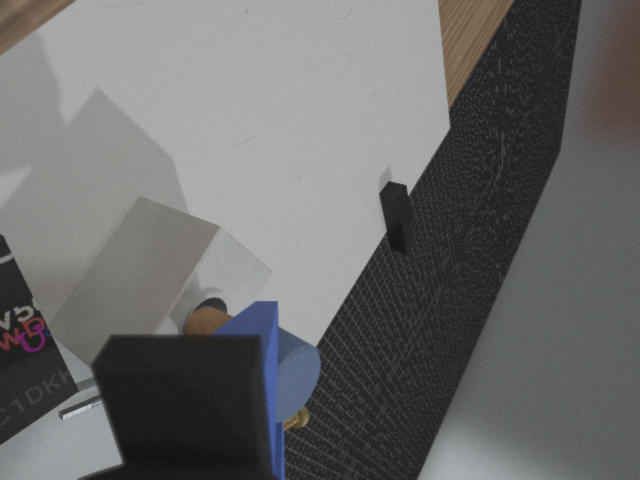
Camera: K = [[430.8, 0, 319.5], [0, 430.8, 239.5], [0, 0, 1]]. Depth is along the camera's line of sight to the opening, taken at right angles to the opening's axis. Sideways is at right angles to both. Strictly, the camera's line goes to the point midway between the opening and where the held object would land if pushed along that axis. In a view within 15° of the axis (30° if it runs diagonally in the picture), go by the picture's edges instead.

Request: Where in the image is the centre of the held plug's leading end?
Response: (201, 324)
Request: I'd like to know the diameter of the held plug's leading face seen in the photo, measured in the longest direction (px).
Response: 40
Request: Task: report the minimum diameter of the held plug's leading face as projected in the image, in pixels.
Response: 26
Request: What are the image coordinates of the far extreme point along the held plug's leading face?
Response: (213, 330)
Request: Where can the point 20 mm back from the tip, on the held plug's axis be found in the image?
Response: (245, 352)
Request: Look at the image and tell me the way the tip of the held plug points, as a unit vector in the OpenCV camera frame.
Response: [-0.77, -0.29, 0.56]
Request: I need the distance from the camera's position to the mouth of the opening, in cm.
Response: 14.5 cm
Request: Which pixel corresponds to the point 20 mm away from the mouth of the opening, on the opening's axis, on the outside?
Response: (252, 346)
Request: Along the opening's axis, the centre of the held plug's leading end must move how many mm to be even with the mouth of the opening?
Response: 2.6 mm
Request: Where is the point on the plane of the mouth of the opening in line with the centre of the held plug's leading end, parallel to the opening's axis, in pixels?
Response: (196, 321)
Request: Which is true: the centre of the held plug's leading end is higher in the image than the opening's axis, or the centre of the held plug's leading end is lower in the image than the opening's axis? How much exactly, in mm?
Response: 1.8 mm lower
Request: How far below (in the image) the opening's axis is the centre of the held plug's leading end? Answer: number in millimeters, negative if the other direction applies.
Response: 1.8
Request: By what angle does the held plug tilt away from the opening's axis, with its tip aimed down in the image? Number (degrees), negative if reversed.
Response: -2
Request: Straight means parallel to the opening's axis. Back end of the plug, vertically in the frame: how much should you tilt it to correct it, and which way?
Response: 2°, up
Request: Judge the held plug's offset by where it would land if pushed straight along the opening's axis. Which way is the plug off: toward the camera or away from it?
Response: Toward the camera, 4.5 mm.
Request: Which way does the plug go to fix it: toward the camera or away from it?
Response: Away from the camera, 4.5 mm.
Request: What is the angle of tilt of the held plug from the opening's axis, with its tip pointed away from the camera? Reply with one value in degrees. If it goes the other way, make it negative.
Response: 1
